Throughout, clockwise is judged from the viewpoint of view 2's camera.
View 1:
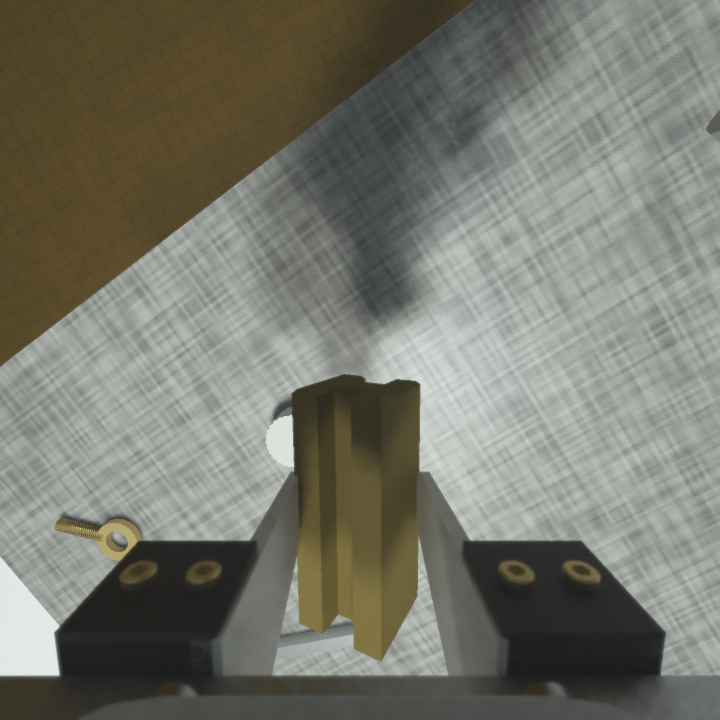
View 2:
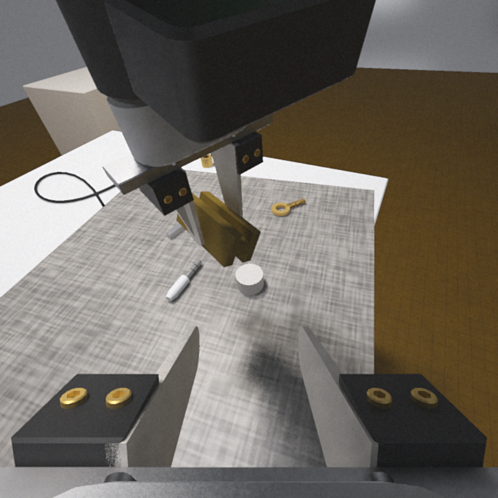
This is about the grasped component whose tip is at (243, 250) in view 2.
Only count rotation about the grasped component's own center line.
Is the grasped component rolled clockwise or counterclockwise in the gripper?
Clockwise

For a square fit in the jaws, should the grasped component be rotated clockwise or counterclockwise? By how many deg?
Counterclockwise, 28.9°
